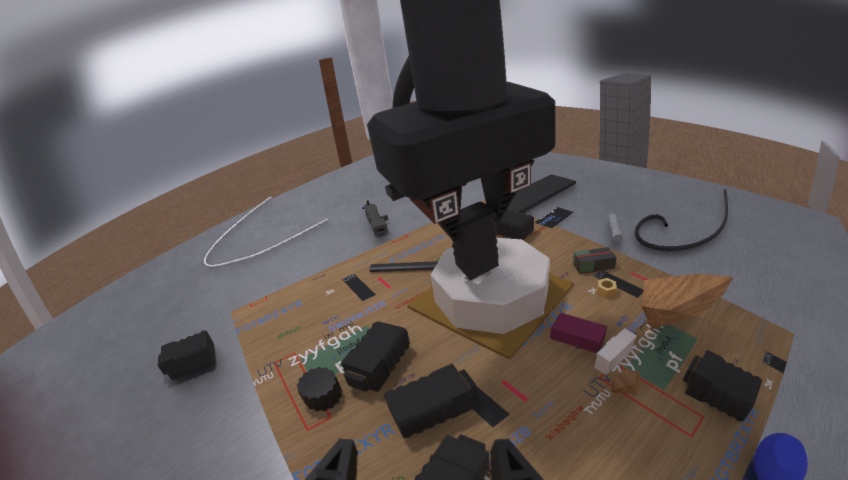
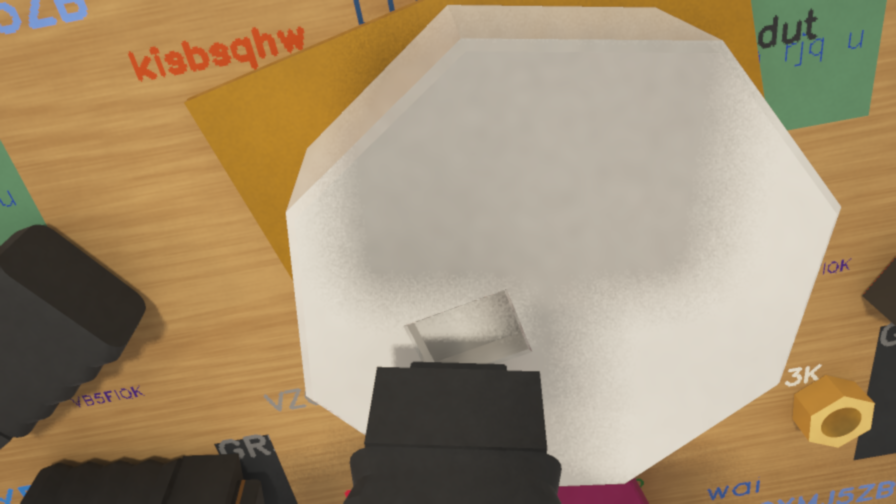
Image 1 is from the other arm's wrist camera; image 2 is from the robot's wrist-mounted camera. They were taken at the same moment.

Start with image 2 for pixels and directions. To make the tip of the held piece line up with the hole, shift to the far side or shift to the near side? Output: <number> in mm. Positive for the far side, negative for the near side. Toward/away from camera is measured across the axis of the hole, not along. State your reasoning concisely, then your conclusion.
Image 2: tip at (458, 385), hole at (469, 339)
Image 1: tip at (477, 270), hole at (478, 275)
Let g be the gap along the axis, d the offset away from image 2's camera, and s the offset to the right in image 2
s ≈ -3.0 mm
In image 2 it looks 7.4 mm out along the axis: 0.61 g + 0.79 d + 0.02 s = 7.4
In image 1 it looks 3.3 mm out along the axis: 0.82 g - 0.46 d + 0.34 s = 3.3
Solving: g = 7.4 mm, d = 3.8 mm
=> -3.8

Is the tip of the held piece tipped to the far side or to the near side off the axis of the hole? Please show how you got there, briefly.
Tip at (458, 385)
20 mm back along its center line: (454, 489)
If it were straight, that would be at (469, 477)
The difference has a component of 11.5 px to the far side
At about 4.74 px/mm, that's 11.5 / 4.74 = 2.4 mm
Its rear end leans asin(2.4 / 20) = 7° that way, so its tip points to the near side
=> Near side

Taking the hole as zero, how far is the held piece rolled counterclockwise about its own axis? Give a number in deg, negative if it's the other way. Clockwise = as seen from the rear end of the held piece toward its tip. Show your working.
Across its tip, its midline runs from (414, 383) to (502, 386)
Matched to the hole, that would run from (417, 394) to (500, 375)
So it's rolled about 21° clockwise
=> -21

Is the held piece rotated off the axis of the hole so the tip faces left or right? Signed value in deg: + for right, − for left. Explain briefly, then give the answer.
Tip at (458, 385)
20 mm back along its center line: (454, 489)
If it were straight, that would be at (469, 477)
The difference has a component of 16.6 px left
At about 6.86 px/mm, that's 16.6 / 6.86 = 2.4 mm
Its rear end leans asin(2.4 / 20) = 7° that way, so its tip points right
=> 7
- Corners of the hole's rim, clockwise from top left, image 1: (464, 278), (477, 267), (492, 272), (478, 283)
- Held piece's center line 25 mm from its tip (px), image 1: (475, 246)
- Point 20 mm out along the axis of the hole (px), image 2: (481, 419)
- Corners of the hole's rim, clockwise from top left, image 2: (406, 327), (504, 292), (529, 350), (436, 382)
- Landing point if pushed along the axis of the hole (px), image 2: (455, 357)
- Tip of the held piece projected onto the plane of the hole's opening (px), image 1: (478, 278)

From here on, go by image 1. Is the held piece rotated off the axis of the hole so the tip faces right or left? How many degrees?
Right, 1 deg

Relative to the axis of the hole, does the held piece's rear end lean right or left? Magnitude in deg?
Left, 1 deg
